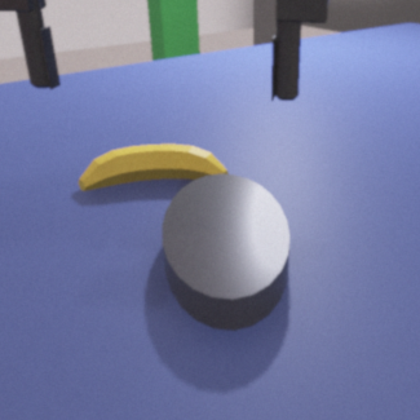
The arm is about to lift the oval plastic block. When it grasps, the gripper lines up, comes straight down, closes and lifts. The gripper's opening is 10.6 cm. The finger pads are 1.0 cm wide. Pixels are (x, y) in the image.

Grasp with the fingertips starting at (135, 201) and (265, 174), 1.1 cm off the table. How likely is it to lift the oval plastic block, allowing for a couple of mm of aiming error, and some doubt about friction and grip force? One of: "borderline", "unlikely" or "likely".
unlikely
